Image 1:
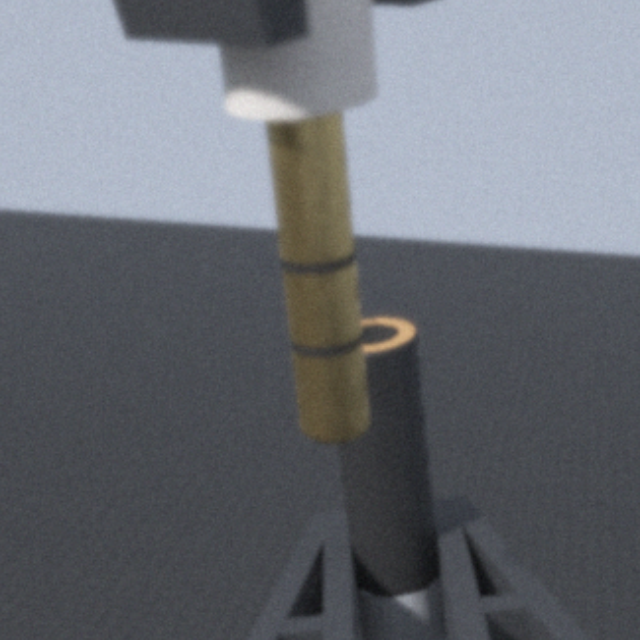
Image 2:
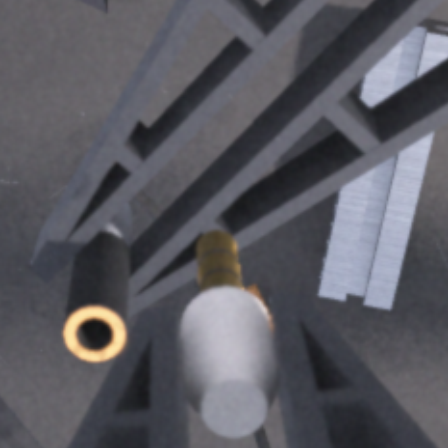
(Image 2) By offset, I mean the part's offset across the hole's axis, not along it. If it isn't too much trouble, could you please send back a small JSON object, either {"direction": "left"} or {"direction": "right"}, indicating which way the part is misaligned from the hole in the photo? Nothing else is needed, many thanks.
{"direction": "right"}

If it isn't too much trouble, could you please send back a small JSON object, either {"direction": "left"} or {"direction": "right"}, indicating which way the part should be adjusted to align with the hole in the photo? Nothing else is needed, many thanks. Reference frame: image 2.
{"direction": "left"}

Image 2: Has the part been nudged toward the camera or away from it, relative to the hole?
Toward it

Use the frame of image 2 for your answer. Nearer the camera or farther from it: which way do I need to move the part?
Farther from it.

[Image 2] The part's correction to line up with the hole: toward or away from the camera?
Away

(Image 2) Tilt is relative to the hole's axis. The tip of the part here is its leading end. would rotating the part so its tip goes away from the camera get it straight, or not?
no
